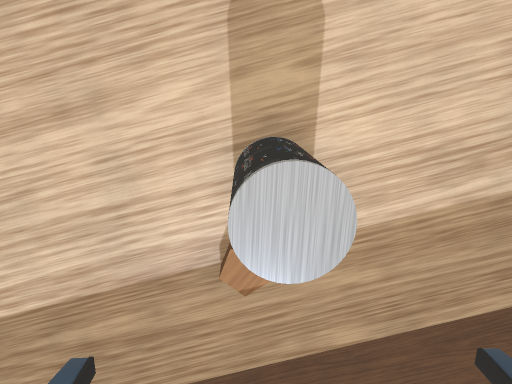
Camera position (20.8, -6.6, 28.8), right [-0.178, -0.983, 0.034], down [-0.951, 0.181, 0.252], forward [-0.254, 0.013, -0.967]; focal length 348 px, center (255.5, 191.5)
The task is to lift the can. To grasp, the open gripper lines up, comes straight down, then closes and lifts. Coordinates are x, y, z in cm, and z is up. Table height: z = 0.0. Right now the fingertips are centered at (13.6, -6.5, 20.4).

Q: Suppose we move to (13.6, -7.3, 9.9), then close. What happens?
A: It's held firmly, and lifts cleanly.

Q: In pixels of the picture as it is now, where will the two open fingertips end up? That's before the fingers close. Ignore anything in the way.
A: (183, 227) and (371, 225)

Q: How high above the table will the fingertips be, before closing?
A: 9.9 cm

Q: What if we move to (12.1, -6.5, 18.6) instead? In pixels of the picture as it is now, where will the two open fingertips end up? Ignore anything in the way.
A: (129, 360) and (443, 353)
